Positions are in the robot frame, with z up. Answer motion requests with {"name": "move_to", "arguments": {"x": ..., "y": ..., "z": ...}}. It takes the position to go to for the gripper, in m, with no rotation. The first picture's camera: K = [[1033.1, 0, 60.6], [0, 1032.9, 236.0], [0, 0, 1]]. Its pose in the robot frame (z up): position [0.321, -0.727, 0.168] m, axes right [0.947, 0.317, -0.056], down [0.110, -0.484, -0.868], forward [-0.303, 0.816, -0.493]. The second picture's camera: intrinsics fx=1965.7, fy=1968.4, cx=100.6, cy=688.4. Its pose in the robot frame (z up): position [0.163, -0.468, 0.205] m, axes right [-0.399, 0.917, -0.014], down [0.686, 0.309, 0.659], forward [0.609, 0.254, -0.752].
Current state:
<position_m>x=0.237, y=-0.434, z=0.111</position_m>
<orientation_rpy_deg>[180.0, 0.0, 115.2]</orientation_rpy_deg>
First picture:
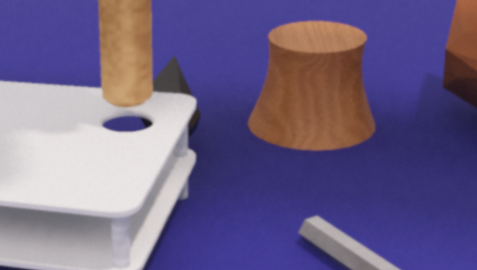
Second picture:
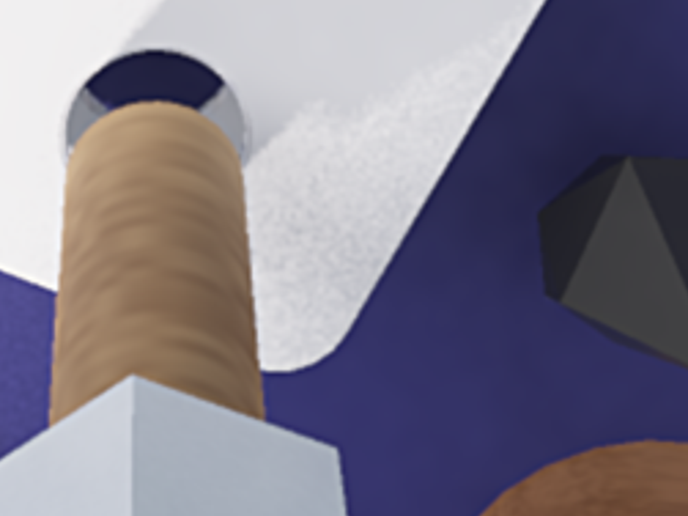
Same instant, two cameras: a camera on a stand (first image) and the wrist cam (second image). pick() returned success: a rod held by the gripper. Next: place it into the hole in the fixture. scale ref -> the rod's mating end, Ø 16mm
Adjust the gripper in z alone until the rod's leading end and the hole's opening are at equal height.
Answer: {"name": "move_to", "arguments": {"x": 0.237, "y": -0.434, "z": 0.104}}
